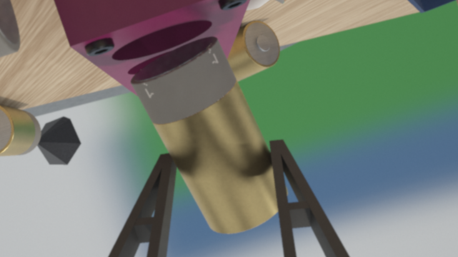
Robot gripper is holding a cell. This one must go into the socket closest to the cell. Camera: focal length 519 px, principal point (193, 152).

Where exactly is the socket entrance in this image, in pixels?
(162, 41)

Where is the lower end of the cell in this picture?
(172, 58)

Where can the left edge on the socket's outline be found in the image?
(112, 58)

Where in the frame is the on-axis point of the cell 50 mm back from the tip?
(247, 206)

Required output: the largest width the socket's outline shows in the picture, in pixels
106 px

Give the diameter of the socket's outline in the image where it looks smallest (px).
21 px

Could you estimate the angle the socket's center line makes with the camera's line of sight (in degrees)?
79°

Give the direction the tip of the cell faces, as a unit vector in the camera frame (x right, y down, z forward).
[-0.44, -0.83, -0.36]

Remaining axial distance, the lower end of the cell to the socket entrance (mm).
6 mm

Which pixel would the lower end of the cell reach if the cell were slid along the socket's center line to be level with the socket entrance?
(165, 38)

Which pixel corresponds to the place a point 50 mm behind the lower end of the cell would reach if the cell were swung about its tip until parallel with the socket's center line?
(233, 235)

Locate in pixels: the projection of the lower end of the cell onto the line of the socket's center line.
(169, 61)

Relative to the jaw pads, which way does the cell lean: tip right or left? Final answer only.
left

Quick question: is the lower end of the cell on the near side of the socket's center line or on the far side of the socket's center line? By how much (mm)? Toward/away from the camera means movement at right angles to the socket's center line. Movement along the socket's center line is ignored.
near side, 2 mm

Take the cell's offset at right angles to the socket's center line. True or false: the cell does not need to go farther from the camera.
False

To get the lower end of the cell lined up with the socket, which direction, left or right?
left

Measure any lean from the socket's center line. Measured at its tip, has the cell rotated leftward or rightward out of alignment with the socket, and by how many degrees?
Leftward, 8°

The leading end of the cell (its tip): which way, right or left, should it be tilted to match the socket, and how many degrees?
Right, 8°

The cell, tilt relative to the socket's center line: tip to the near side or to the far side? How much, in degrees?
near side, 20°
